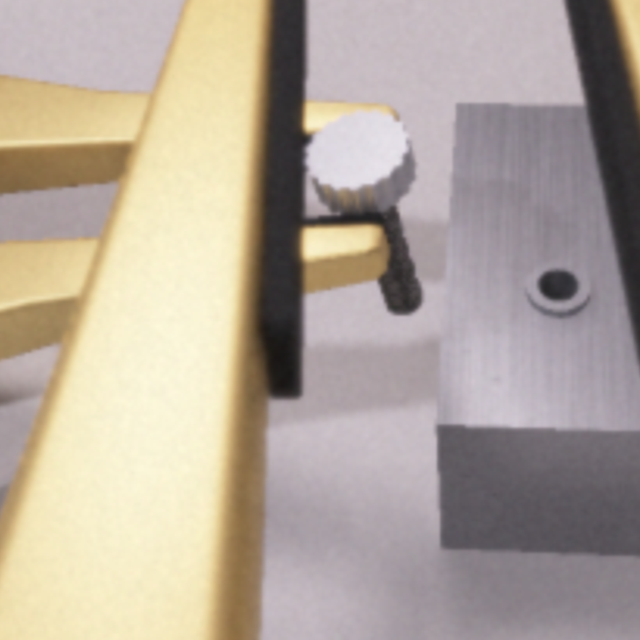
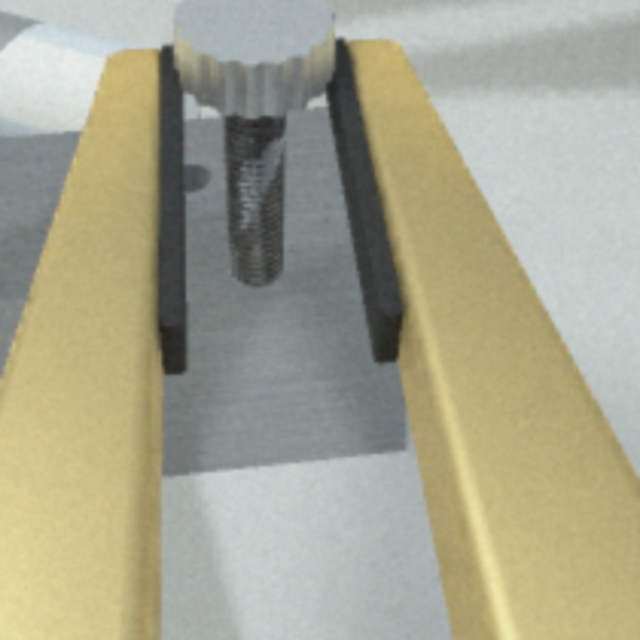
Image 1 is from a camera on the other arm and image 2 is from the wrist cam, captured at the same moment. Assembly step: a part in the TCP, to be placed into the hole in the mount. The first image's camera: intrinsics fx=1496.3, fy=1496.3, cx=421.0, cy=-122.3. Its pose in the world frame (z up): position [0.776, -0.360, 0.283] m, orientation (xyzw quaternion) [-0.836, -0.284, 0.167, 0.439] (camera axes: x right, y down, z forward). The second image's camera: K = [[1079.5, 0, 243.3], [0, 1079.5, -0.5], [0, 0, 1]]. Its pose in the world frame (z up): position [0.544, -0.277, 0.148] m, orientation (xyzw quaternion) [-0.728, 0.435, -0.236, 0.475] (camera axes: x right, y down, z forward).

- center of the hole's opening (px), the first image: (558, 285)
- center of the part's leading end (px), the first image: (405, 300)
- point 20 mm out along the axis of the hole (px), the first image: (560, 216)
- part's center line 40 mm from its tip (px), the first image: (361, 162)
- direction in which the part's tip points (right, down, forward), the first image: [0.19, 0.79, 0.58]
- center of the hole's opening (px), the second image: (186, 178)
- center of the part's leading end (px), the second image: (255, 267)
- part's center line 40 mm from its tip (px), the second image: (254, 40)
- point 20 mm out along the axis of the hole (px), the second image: (175, 75)
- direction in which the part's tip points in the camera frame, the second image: [0.01, 0.82, 0.57]
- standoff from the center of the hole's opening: 5.2 mm
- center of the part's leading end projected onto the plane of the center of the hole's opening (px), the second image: (258, 296)
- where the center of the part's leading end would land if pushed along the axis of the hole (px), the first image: (405, 318)
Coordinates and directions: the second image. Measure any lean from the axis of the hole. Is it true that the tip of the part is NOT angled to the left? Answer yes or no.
no
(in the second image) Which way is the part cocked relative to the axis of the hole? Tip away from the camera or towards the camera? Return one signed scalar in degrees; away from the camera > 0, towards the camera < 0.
+9
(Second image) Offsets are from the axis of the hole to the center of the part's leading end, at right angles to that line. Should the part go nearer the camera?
No
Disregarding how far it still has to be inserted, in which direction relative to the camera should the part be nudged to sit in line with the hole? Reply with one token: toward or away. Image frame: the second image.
away
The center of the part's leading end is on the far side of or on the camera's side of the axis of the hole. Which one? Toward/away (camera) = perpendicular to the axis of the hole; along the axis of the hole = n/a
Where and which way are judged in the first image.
camera's side
